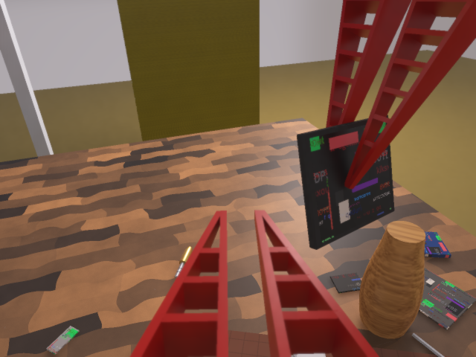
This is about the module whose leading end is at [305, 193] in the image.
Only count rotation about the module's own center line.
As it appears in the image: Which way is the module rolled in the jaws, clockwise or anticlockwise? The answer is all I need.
anticlockwise

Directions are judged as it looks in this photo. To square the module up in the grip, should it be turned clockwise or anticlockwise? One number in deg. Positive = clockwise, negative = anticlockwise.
+19

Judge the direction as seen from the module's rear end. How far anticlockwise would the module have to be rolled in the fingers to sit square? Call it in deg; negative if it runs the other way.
+19

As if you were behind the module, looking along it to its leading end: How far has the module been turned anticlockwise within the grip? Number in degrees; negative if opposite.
-19
